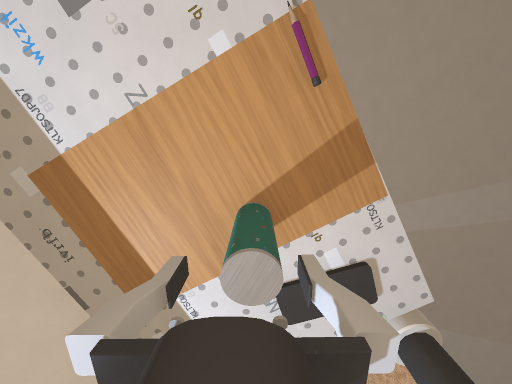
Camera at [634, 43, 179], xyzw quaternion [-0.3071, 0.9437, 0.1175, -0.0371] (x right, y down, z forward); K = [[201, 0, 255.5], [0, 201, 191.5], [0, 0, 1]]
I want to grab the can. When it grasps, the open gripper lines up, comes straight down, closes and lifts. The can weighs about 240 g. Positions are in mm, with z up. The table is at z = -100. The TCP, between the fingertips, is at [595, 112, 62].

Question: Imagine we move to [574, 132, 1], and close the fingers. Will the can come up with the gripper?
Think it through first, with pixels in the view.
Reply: Open fingertips: [215, 253] and [288, 252]
Their height above the table: 101 mm
Way in: clear.
The fingers overlap it by 33 mm from their tips.
Width at the pads: 52 mm
Once gripped, the pads press on it head-on.
Weight: about 240 g
Center of mass: [253, 241], 5 mm horizontally from the middle of where it's gripped
The pads can hold that.
Answer: Yes
